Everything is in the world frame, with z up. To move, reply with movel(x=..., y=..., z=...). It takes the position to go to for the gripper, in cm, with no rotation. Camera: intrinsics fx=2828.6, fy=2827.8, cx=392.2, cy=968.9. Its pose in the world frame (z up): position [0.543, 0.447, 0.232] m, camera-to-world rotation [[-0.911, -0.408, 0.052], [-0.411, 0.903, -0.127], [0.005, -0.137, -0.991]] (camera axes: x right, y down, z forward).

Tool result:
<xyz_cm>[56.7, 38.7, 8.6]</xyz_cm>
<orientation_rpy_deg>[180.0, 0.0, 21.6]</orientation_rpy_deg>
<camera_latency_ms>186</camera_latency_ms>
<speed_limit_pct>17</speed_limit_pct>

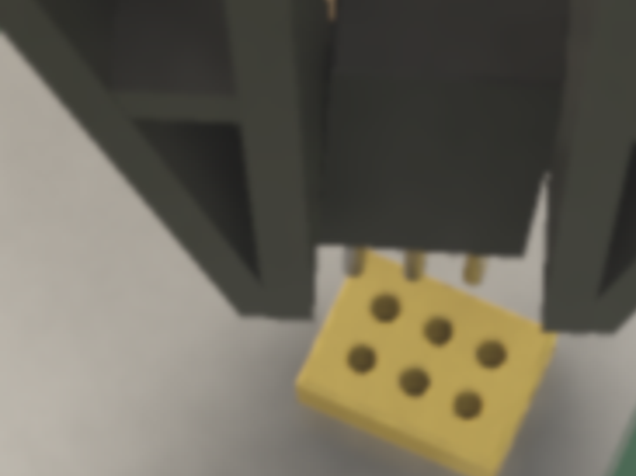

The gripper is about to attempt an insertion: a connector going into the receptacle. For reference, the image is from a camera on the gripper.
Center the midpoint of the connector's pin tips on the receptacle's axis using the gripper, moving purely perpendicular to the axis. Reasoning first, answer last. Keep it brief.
Now at [56.7, 38.7, 8.6]
Move by [-0.3, 0.4, 0.0]
x: 56.7 - 0.3 = 56.4
y: 38.7 + 0.4 = 39.1
z: 8.6 + 0.0 = 8.6
Final answer: movel(x=56.4, y=39.1, z=8.6)
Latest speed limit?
17%
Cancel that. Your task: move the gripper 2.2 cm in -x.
movel(x=54.5, y=38.7, z=8.6)
